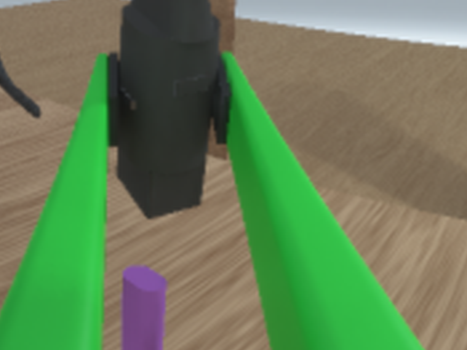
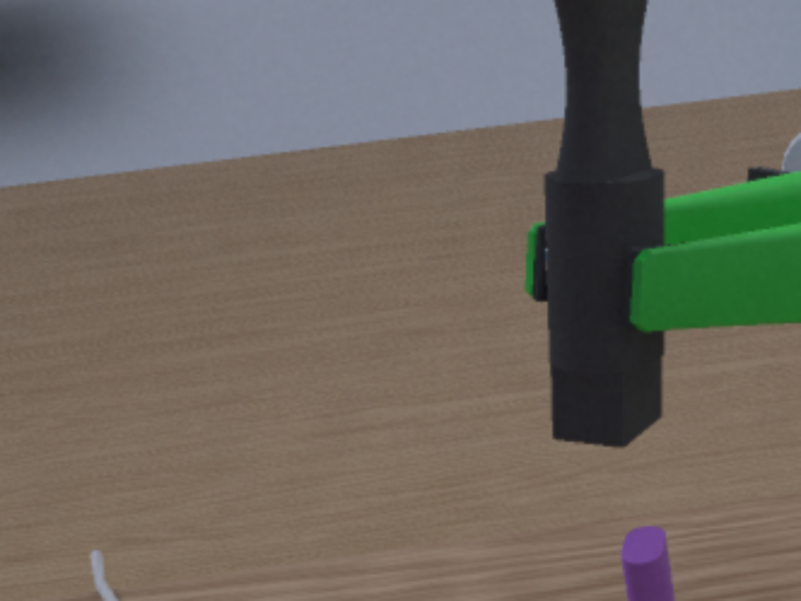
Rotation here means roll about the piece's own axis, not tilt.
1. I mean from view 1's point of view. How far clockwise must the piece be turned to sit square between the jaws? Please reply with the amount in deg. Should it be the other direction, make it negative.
22.9
